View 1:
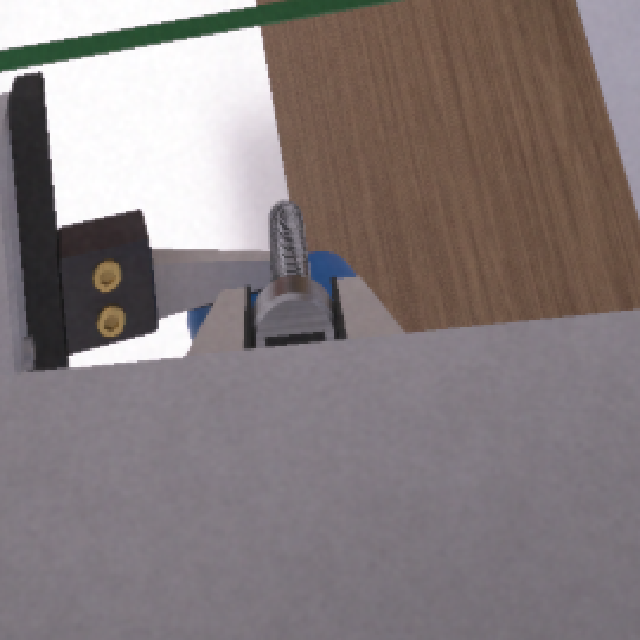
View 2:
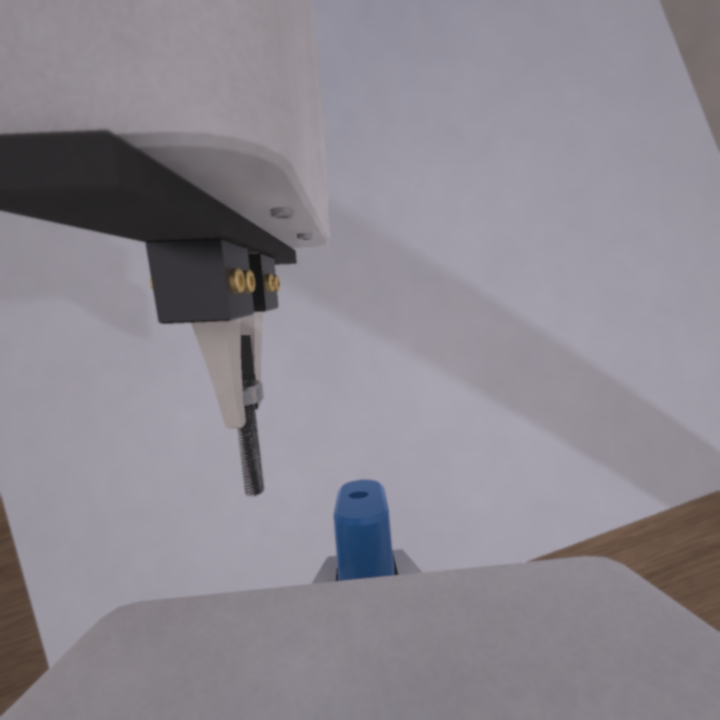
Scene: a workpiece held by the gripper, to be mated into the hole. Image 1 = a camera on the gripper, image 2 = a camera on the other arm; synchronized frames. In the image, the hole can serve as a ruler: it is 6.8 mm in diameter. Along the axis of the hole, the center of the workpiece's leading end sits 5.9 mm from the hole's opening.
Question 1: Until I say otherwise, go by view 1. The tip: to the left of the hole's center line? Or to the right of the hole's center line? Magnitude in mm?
left, 9.3 mm

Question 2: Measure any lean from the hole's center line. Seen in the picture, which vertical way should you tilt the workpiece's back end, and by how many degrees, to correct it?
Up, 3°

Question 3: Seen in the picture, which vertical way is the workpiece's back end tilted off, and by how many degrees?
Down, 3°

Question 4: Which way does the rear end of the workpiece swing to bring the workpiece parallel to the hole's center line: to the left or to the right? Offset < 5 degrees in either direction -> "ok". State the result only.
right

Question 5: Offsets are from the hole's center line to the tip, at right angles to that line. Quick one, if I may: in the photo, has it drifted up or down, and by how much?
Up, 31.2 mm

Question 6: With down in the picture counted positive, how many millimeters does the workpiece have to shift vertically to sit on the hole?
31.2 mm
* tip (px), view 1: [285, 217]
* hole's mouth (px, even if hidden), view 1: [326, 382]
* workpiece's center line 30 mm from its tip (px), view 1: [293, 318]
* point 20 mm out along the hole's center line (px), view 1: [369, 457]
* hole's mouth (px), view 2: [358, 494]
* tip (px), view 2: [254, 491]
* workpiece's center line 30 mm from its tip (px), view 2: [243, 399]
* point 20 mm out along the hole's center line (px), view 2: [353, 434]
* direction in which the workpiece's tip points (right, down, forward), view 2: [0.04, 0.98, 0.21]
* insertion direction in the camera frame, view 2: [0.08, 1.00, -0.05]
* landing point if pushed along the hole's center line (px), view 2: [256, 510]
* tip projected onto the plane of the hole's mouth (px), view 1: [276, 204]

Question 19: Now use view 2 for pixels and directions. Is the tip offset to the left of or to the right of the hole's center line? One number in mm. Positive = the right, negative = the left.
-32.6
